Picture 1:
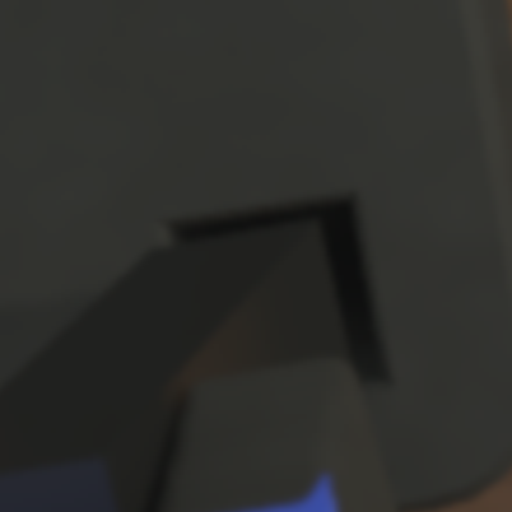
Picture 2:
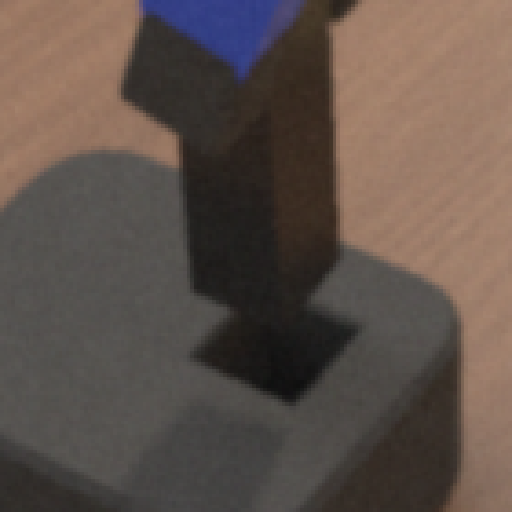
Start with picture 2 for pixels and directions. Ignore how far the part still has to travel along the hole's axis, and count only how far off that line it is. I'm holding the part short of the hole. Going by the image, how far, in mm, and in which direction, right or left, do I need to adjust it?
1 mm, right
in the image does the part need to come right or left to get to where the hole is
right
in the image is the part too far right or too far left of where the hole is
too far left
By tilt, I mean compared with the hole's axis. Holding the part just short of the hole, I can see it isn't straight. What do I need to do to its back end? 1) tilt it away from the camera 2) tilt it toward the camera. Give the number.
1
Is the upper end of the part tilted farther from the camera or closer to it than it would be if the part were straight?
closer
